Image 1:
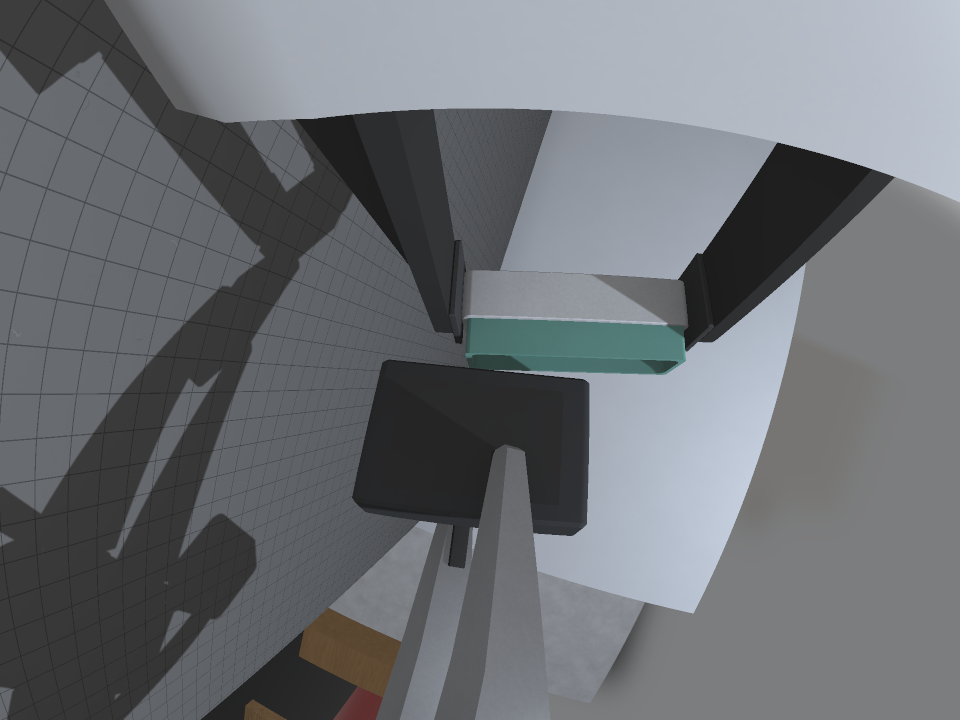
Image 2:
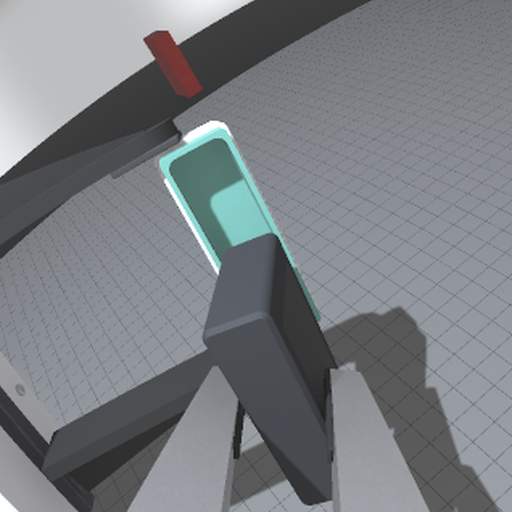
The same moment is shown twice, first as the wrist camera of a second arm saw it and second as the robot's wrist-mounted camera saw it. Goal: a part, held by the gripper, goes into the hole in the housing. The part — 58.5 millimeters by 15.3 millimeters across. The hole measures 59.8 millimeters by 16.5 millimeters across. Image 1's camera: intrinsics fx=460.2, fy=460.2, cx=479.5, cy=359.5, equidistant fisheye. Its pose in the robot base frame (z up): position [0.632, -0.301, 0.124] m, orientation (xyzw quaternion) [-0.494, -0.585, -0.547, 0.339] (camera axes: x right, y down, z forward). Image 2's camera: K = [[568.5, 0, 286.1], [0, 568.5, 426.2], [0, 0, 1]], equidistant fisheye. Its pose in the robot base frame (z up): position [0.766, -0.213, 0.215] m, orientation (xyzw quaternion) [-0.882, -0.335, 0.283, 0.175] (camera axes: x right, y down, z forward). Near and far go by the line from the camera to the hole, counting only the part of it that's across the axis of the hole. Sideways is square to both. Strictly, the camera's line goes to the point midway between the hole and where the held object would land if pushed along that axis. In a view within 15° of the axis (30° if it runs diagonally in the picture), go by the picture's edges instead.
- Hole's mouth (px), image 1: (575, 364)
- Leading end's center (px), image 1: (485, 380)
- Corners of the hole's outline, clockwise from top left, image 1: (470, 354), (681, 361), (662, 373), (473, 368)
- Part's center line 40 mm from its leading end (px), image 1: (468, 518)
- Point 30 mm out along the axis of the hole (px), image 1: (574, 469)
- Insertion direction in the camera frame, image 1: [0.04, -0.97, 0.25]
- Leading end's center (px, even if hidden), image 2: (291, 326)
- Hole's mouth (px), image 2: (245, 244)
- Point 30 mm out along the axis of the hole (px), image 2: (265, 277)
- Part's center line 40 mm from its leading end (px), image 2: (288, 422)
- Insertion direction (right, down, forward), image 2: [-0.21, -0.53, 0.82]
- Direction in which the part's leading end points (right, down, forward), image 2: [0.02, -0.68, 0.74]
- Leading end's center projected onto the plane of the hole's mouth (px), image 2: (287, 319)
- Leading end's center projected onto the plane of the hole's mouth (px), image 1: (485, 362)
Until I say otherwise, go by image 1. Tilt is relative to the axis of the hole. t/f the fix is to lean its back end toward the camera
false
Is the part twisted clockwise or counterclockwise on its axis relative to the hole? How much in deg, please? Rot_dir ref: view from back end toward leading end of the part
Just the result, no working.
Clockwise, 1.7°
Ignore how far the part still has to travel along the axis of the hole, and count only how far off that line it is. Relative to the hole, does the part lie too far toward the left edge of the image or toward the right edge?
It lies too far toward the left edge.
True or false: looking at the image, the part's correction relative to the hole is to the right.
True
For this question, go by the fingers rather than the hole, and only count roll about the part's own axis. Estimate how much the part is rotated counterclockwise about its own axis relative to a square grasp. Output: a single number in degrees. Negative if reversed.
+24.5
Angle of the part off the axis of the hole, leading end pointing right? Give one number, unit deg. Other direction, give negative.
+2.3
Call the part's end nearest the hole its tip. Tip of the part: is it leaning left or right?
Right.
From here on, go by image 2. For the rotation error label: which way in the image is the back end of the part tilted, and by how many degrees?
Left, 16.4°
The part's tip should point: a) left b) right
a
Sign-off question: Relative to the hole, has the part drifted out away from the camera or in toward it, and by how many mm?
Out away from the camera, 26.0 mm
